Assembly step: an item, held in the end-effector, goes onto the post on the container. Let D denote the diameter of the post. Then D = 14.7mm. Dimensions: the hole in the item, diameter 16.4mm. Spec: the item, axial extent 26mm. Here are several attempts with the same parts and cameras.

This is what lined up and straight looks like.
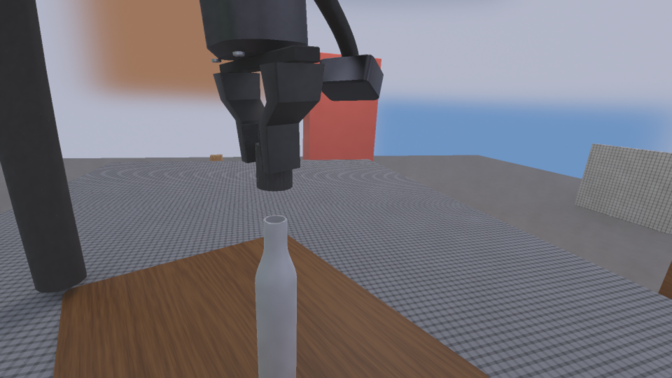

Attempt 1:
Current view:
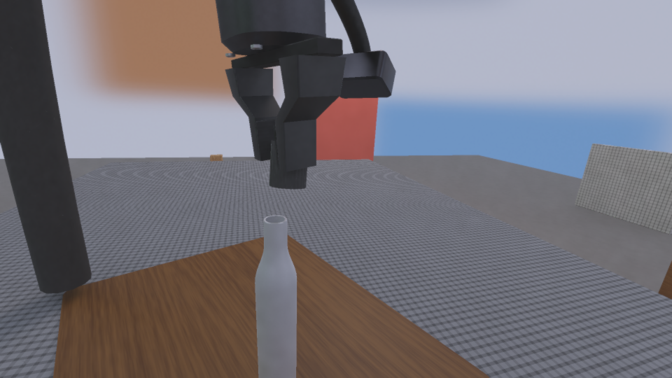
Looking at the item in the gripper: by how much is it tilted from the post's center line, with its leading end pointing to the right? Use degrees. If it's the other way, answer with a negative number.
-3
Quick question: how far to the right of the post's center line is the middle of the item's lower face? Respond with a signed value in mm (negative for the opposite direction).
+7.6
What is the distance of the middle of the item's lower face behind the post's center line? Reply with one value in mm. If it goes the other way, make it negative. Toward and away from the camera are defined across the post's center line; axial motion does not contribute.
-8.1
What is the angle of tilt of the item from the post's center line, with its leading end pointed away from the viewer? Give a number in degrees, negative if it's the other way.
-8
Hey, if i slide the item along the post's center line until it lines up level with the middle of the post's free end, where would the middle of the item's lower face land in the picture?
(287, 223)
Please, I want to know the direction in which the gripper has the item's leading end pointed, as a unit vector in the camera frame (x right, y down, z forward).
[-0.08, 0.99, 0.14]
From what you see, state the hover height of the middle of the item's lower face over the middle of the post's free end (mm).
23.8

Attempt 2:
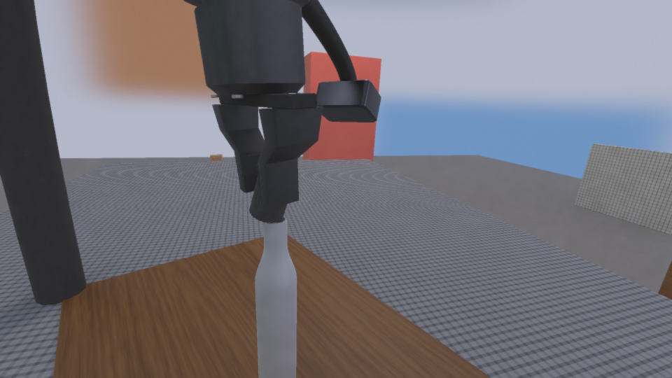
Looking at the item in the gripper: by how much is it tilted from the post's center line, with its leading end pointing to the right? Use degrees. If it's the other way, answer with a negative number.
-15
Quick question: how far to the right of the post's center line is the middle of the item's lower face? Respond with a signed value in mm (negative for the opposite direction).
-5.3
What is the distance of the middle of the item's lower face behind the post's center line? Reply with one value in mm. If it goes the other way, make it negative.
+2.1
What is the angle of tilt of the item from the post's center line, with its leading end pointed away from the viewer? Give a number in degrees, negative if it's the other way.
+13
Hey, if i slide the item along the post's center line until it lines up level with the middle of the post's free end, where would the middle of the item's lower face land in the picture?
(266, 218)
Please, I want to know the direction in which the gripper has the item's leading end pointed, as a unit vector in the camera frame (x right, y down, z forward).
[-0.34, 0.84, 0.42]
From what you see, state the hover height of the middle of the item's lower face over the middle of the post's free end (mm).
3.7

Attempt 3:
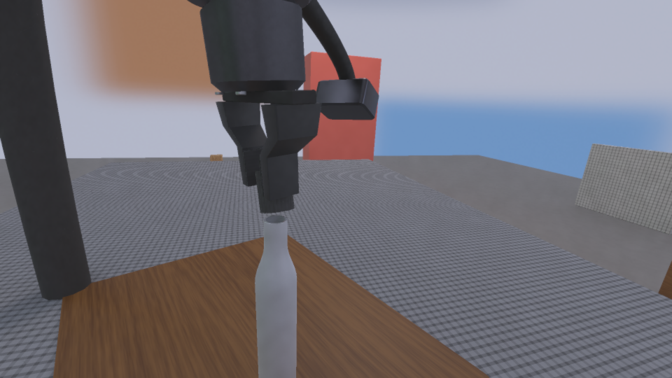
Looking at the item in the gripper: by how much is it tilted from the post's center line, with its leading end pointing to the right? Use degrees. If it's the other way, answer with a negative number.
+6
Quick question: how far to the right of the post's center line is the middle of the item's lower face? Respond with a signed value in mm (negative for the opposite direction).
+1.5
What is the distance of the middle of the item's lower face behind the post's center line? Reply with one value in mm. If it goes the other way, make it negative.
+1.5
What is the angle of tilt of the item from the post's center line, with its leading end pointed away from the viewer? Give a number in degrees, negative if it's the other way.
-13
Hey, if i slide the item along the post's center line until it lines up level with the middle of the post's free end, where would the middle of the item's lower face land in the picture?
(277, 218)
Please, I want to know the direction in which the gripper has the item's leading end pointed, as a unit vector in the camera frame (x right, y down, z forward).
[0.10, 0.99, 0.07]
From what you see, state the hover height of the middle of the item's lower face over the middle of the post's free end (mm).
5.5
